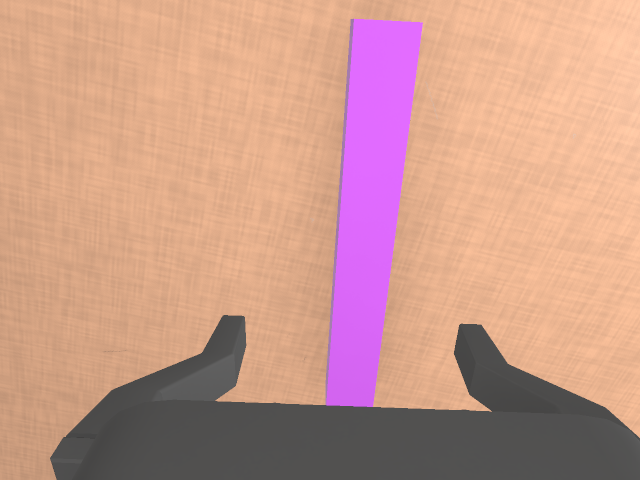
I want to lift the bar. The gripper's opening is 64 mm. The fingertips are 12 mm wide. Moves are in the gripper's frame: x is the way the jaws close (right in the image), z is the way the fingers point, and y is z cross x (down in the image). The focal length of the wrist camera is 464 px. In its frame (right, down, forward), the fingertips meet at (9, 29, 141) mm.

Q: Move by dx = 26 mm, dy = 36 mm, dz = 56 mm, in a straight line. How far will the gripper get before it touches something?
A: All the way

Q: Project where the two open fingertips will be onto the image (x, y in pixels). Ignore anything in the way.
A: (326, 322) and (469, 327)

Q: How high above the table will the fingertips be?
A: 46 mm

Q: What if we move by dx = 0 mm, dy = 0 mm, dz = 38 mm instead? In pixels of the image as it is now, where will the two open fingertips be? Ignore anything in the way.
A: (262, 270) and (431, 276)

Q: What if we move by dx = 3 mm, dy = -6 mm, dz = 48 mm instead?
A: (273, 245) and (436, 251)

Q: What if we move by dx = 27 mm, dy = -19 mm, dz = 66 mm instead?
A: (334, 200) and (489, 206)

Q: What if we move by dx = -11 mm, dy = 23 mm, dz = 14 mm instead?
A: (223, 360) and (405, 366)
